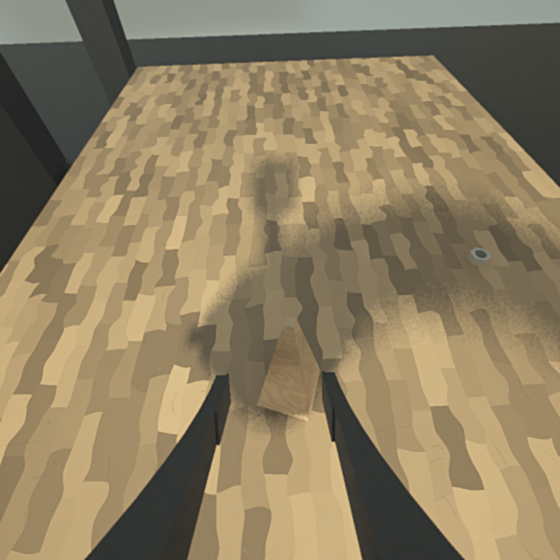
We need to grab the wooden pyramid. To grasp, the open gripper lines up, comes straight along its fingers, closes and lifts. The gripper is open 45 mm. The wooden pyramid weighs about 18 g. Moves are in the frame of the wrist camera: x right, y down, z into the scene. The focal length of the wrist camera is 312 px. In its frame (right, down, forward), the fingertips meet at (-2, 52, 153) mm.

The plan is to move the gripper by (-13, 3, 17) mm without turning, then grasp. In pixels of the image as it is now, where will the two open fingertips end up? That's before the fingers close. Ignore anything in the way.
(211, 382) and (294, 380)

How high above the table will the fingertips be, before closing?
23 mm

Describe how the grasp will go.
A finger hits the wooden pyramid on the way in.

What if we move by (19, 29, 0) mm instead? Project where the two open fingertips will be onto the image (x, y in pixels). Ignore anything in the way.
(268, 448) and (360, 445)

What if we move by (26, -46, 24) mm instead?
(283, 292) and (362, 290)

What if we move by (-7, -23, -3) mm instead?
(215, 341) and (308, 339)

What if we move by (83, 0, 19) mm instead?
(385, 376) and (467, 373)

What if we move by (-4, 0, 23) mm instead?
(228, 373) and (308, 370)

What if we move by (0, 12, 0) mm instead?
(229, 412) and (320, 410)

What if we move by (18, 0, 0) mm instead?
(267, 388) and (359, 385)
